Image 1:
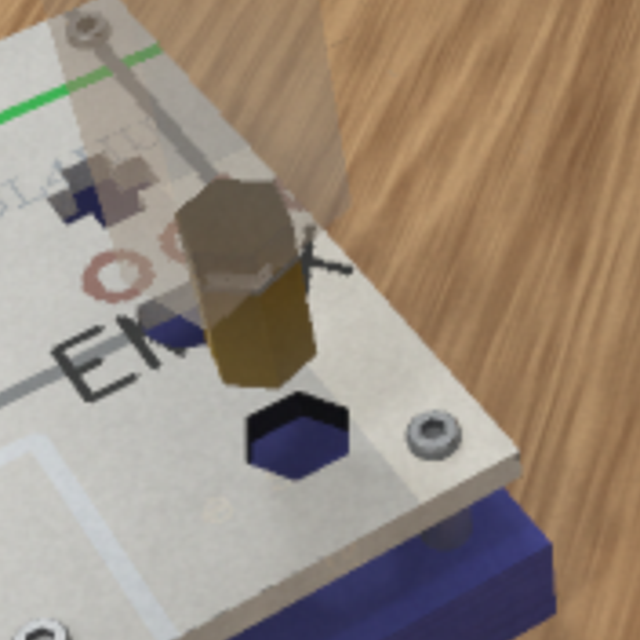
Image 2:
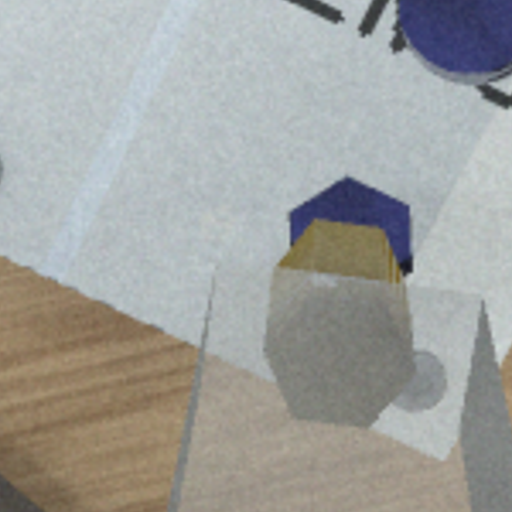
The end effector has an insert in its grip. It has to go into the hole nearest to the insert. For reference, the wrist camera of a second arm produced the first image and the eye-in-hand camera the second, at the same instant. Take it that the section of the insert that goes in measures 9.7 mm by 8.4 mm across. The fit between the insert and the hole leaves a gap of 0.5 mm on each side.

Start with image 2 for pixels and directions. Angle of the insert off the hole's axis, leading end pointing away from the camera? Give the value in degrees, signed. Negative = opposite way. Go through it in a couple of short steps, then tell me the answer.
If it were straight, the insert would be seen about 20° from end-on
It's seen about 20° from end-on
Its tail end leans 20 - 20 = 0°
Answer: 0
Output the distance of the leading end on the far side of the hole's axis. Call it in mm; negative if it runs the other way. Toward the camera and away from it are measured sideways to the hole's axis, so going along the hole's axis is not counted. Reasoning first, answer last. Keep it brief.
Image 2: leading end at [340, 277], hole at [351, 242]
Image 1: leading end at [262, 352], hole at [297, 435]
Let g be the gap along the axis, d the offset away from image 2's camera, and s the offset to the right in image 2
s ≈ -0.8 mm
In image 2 it looks 2.5 mm out along the axis: 0.32 g + 0.95 d + 0.01 s = 2.5
In image 1 it looks 7.5 mm out along the axis: 0.66 g - 0.51 d + 0.55 s = 7.5
Solving: g = 11.2 mm, d = -1.1 mm
Answer: -1.1
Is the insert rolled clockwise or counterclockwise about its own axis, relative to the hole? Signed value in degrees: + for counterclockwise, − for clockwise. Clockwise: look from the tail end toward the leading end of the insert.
19
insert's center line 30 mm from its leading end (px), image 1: [202, 78]
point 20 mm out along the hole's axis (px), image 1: [263, 277]
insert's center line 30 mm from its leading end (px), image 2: [339, 459]
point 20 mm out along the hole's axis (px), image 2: [352, 337]
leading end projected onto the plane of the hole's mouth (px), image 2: [340, 228]
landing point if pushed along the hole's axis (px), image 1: [281, 437]
